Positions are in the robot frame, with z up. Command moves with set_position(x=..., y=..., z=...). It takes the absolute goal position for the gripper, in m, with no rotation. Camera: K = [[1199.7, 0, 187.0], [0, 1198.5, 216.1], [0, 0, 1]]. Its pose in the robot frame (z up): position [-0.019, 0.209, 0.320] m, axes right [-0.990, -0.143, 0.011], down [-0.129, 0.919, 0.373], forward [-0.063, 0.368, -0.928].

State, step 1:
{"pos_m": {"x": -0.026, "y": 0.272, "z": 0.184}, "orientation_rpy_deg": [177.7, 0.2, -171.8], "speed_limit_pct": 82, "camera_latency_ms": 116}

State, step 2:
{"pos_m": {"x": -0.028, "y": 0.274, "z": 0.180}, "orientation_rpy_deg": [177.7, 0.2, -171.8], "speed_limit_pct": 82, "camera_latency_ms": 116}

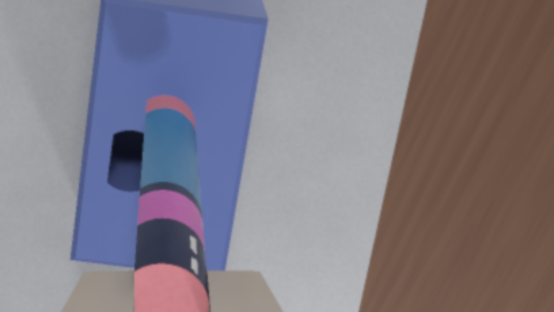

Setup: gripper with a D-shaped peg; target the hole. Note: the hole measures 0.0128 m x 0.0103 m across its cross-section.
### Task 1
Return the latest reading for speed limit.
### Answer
82%
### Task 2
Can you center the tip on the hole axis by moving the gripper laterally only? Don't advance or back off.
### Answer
set_position(x=-0.023, y=0.285, z=0.180)
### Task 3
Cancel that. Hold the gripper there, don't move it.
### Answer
set_position(x=-0.028, y=0.274, z=0.180)
